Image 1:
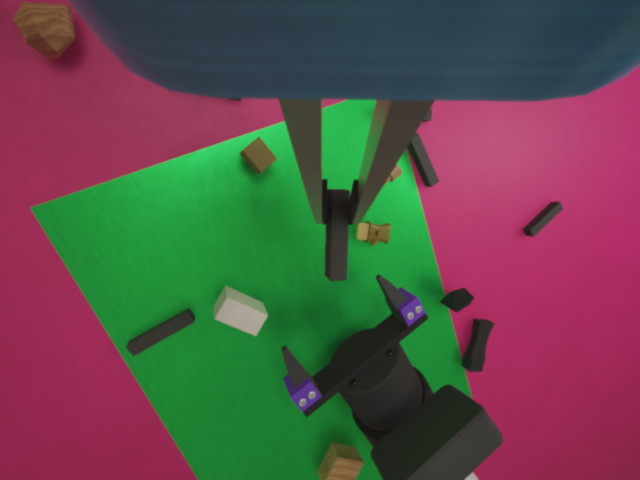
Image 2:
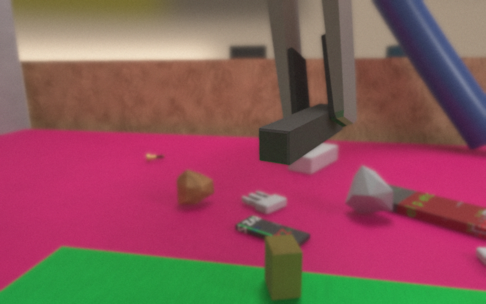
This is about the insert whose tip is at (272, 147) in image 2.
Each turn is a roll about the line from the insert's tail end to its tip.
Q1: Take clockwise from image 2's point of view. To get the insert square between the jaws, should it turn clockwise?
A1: no
